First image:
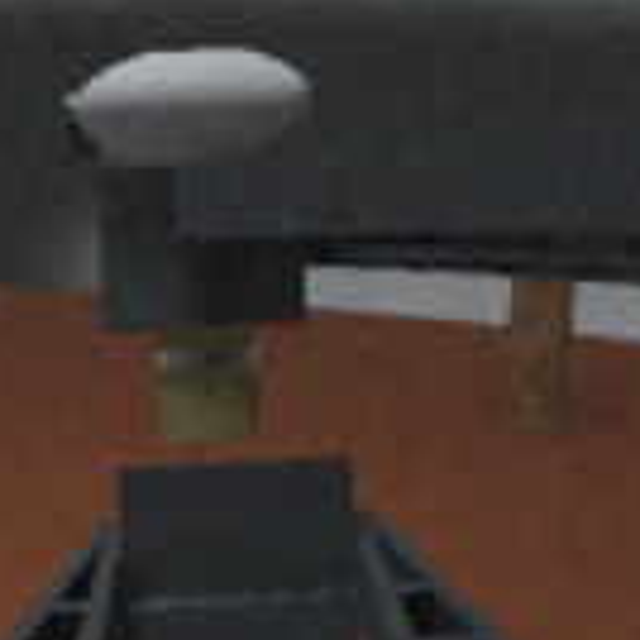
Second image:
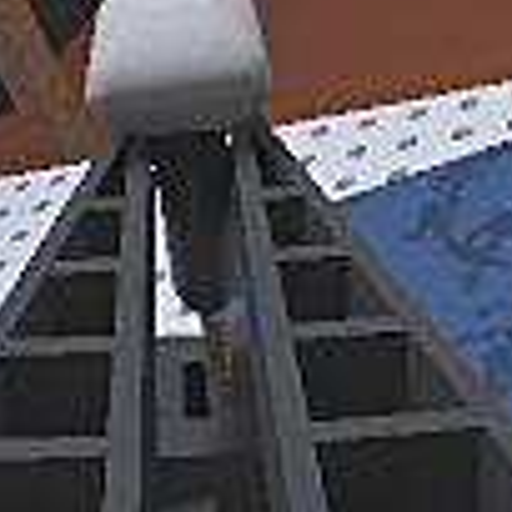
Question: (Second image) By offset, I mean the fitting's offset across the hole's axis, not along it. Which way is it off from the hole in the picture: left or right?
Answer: Right

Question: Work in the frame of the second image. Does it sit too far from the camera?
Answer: Yes.

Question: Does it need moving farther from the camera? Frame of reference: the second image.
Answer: No.

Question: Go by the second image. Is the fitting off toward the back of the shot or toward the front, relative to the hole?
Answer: Toward the back

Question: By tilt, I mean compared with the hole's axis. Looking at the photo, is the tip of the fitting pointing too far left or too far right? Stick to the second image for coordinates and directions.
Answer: It's pointing too far right.

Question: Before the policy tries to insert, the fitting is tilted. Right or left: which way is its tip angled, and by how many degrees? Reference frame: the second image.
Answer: Right, 4 degrees
